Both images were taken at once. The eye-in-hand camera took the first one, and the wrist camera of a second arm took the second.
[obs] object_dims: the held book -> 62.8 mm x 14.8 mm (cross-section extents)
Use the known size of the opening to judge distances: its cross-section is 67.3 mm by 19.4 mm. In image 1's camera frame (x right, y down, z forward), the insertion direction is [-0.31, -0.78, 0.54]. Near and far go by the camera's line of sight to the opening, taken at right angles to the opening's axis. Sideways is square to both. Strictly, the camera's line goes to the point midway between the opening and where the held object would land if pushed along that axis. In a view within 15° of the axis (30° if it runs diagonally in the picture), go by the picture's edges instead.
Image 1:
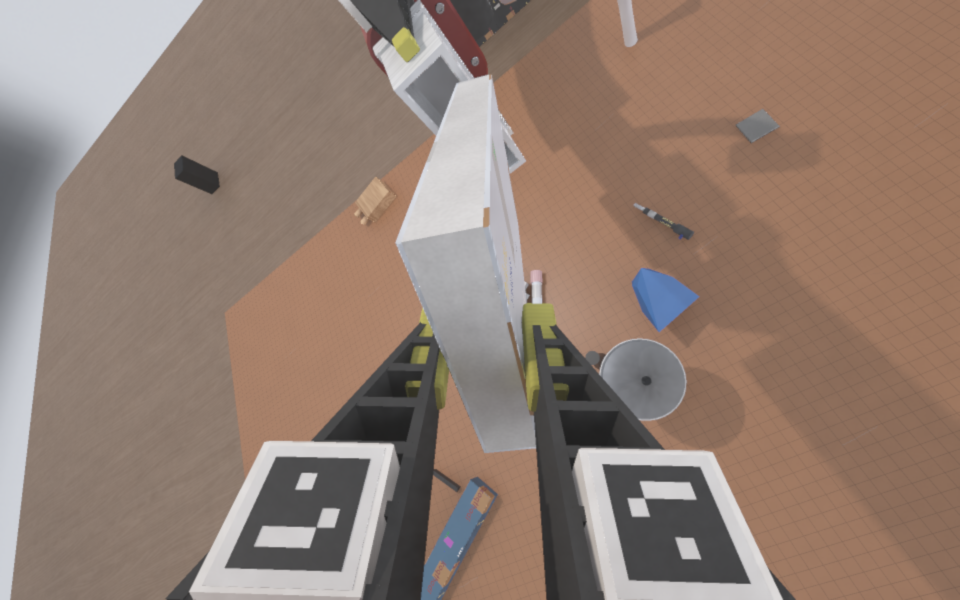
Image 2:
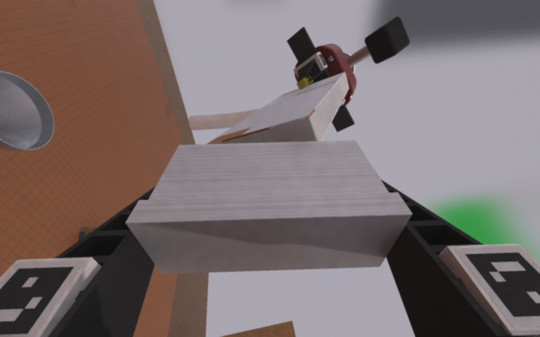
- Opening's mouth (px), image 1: x=469, y=130
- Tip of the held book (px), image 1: x=489, y=154
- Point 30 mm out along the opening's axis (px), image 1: x=489, y=168
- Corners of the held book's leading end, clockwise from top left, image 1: x=456, y=83, x=491, y=74, x=516, y=212, x=488, y=217
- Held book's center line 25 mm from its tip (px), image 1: x=489, y=174
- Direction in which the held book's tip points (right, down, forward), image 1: [0.03, -0.63, 0.78]
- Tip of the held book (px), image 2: x=254, y=146
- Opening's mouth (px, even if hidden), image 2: x=268, y=166
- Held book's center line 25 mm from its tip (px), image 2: x=272, y=129
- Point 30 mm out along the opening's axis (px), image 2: x=267, y=133
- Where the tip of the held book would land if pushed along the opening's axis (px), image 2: x=252, y=163
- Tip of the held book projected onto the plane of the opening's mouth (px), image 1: x=480, y=137
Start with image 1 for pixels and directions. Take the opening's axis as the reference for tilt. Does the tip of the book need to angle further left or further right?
Further left
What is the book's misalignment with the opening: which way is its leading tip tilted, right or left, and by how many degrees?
Right, 9.8 degrees
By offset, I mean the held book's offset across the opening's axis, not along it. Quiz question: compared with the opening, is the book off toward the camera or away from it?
Away from it
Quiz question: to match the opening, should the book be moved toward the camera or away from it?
Toward it
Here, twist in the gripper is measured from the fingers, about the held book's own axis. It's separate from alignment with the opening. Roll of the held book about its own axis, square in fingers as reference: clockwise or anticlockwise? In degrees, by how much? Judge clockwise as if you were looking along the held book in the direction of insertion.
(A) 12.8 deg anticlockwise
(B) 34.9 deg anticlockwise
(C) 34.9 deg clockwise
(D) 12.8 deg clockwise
A
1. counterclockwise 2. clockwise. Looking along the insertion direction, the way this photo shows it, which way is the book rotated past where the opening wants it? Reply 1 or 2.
2
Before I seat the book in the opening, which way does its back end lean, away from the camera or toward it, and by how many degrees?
Toward the camera, by 23.3 degrees.
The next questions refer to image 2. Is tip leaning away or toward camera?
toward
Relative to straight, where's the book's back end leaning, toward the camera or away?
It's leaning away from the camera.
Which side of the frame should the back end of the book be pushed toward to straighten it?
Left
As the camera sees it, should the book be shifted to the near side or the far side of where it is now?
the far side
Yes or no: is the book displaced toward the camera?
Yes
